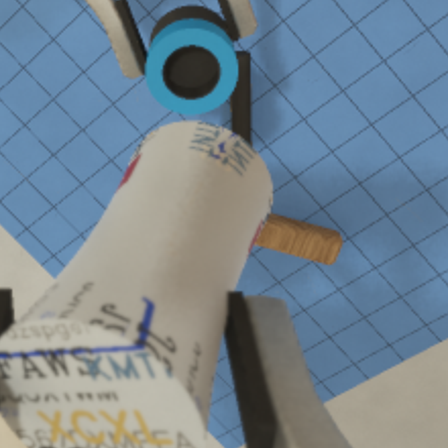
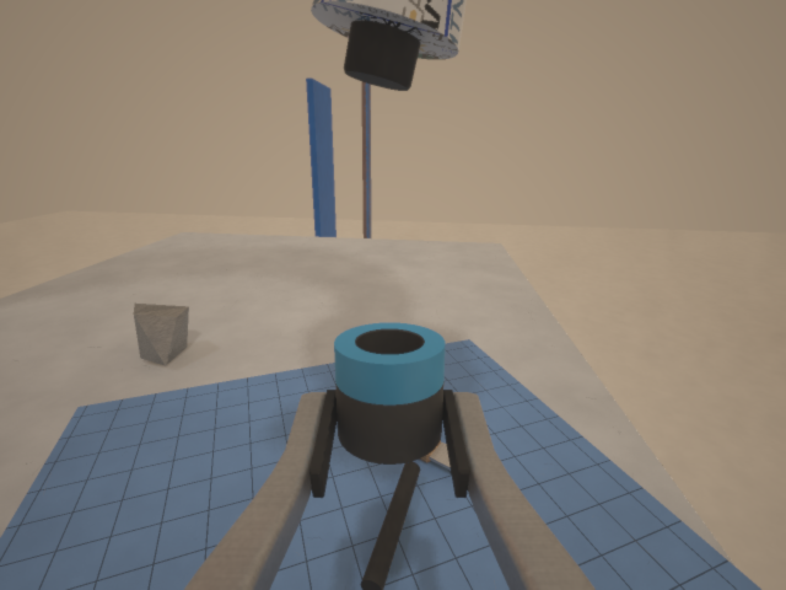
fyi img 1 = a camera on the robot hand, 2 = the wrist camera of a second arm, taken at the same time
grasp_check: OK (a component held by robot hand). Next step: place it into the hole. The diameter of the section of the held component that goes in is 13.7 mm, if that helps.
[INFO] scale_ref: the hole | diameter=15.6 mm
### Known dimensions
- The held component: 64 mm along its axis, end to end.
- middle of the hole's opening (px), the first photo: (191, 73)
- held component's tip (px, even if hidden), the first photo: (207, 168)
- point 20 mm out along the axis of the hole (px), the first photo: (192, 101)
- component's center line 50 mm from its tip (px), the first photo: (128, 332)
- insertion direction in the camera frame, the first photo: [0.12, -0.46, 0.88]
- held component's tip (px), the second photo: (376, 81)
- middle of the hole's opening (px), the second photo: (389, 340)
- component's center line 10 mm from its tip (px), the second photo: (388, 23)
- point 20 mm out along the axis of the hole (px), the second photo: (389, 255)
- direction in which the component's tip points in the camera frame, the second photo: [-0.23, 0.91, 0.35]
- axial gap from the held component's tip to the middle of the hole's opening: 55 mm
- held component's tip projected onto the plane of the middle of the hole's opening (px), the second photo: (378, 339)
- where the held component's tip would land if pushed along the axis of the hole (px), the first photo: (201, 72)

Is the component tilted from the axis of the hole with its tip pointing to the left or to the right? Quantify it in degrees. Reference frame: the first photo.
right, 14 degrees

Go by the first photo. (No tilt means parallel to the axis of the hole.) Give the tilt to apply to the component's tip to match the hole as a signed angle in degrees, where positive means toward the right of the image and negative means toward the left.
-14°
